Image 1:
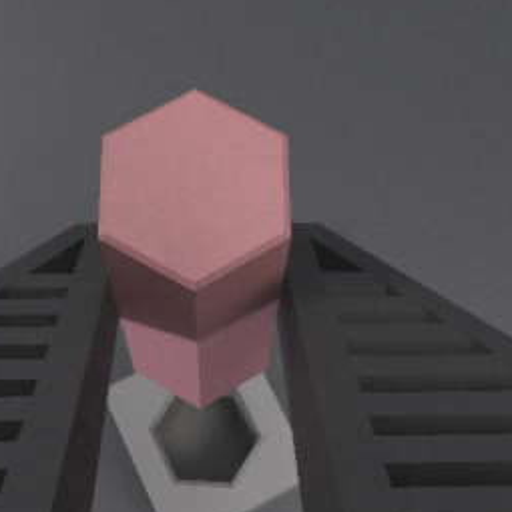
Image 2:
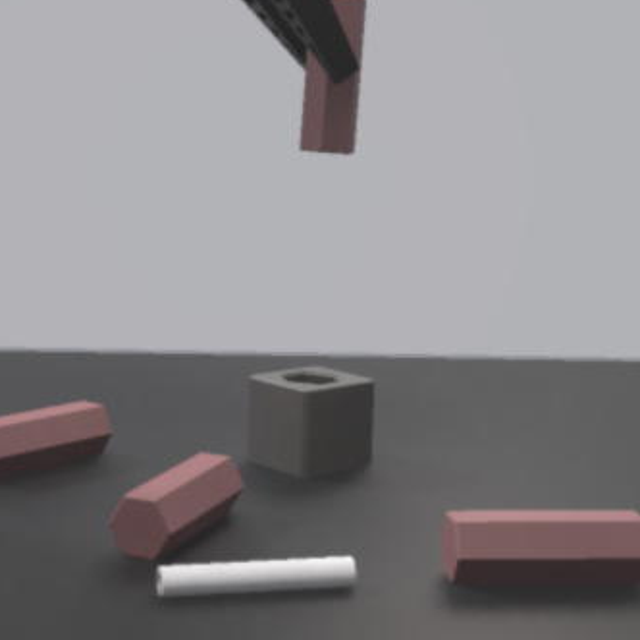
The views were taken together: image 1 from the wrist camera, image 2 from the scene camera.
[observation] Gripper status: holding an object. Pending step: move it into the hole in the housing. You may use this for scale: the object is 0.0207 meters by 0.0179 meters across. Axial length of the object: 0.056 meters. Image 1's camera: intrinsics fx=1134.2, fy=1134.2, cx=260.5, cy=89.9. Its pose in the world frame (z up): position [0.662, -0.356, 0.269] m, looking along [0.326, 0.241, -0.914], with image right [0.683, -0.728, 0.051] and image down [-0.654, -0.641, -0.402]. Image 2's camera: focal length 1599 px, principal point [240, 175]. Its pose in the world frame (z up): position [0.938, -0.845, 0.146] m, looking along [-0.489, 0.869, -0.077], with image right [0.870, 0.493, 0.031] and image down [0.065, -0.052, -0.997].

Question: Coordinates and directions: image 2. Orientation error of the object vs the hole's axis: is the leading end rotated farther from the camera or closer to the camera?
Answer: closer
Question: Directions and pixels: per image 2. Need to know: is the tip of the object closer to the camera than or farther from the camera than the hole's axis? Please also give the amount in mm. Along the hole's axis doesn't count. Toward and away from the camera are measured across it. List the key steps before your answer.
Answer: Leading end at [327, 152], hole at [311, 377]
Gap along the axis ≈ 80.9 mm
Pushed straight in, it lands at [319, 376]
Its miss has a component of 1.4 px farther from the camera
Scale that way ≈ 0.56 px/mm
Offset = 1.4 / 0.56 = 2.5 mm
Answer: farther, 2.5 mm
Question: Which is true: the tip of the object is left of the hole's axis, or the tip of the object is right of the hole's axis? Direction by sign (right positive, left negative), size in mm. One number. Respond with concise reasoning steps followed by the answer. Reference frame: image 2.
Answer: Leading end at [327, 152], hole at [311, 377]
Gap along the axis ≈ 80.9 mm
Pushed straight in, it lands at [319, 376]
Its miss has a component of 7.2 px right
Scale that way ≈ 2.78 px/mm
Offset = 7.2 / 2.78 = 2.6 mm
Answer: 2.6
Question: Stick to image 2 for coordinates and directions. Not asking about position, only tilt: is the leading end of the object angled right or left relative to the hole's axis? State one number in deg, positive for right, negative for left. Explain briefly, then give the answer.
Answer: Leading end at [327, 152]
50 mm back along its center line: [337, 11]
If it were straight, that would be at [331, 11]
The difference has a component of 6.0 px right
At about 2.82 px/mm, that's 6.0 / 2.82 = 2.1 mm
Its upper end leans asin(2.1 / 50) = 2° that way, so its leading end points left
Answer: -2
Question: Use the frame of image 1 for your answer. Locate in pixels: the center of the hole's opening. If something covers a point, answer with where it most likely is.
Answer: [207, 431]
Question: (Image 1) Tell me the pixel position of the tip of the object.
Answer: [200, 333]
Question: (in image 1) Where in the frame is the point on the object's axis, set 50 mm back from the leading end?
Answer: [195, 206]
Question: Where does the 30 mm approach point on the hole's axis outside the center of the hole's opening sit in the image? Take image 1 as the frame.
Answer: [209, 410]
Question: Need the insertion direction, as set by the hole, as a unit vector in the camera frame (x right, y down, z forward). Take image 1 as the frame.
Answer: [-0.05, 0.40, 0.91]
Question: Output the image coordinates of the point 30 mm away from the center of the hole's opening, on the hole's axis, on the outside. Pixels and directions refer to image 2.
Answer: [314, 294]
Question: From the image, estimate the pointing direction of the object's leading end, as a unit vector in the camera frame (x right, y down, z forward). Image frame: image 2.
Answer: [-0.07, 1.00, 0.05]
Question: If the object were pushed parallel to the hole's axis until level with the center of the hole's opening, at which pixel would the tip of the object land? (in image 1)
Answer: [199, 415]
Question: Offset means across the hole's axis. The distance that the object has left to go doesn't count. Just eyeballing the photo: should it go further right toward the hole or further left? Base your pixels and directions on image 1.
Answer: It should go further right.
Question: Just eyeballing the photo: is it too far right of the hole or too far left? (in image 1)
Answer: It's too far left.
